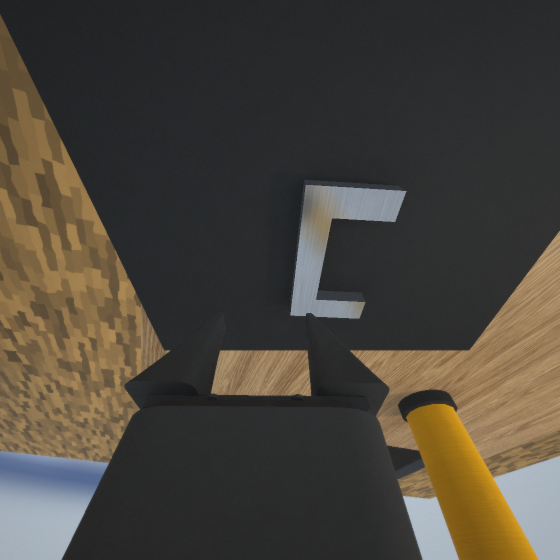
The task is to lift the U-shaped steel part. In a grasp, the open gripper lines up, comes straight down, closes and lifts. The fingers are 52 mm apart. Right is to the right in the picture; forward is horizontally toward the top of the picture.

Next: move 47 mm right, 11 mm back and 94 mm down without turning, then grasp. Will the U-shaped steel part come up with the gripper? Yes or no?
Yes

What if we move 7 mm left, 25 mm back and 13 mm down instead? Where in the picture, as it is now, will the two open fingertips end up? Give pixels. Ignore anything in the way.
[223, 330] and [292, 330]

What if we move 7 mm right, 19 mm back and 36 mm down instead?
[245, 304] and [308, 305]
